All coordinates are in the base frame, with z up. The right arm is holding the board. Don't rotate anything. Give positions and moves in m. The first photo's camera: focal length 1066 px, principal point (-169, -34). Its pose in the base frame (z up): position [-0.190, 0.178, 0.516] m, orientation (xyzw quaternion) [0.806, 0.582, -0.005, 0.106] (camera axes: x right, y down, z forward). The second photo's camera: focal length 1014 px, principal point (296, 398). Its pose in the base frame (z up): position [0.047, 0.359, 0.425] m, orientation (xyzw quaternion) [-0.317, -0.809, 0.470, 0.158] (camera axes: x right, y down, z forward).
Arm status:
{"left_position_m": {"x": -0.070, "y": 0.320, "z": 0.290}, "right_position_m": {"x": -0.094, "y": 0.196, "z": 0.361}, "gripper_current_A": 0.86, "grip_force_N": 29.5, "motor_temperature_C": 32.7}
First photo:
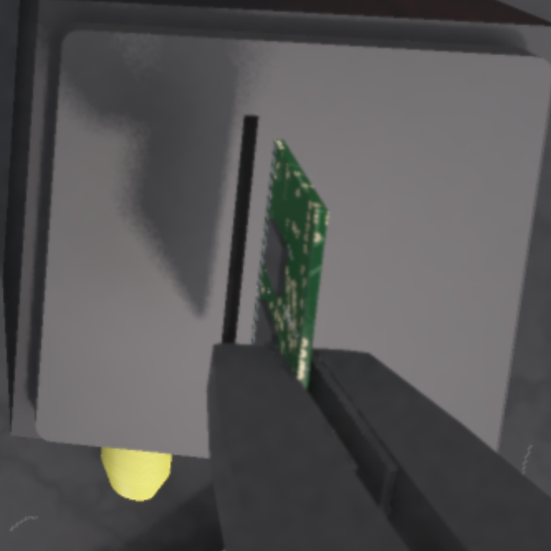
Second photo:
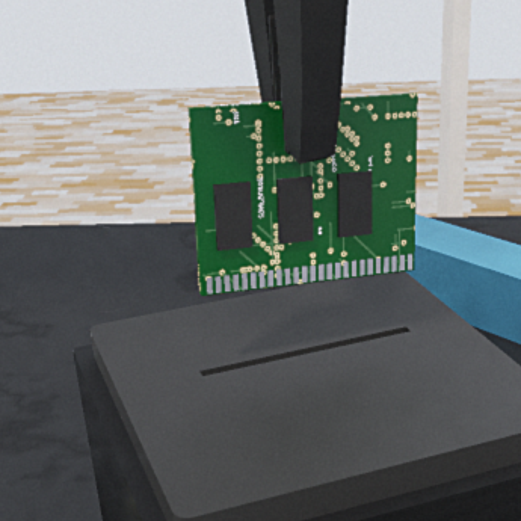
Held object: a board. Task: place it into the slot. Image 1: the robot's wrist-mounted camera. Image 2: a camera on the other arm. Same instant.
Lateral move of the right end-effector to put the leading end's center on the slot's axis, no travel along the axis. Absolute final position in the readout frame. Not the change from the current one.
{"x": -0.093, "y": 0.196, "z": 0.361}

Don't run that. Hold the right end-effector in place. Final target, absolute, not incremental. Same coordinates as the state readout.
{"x": -0.094, "y": 0.196, "z": 0.361}
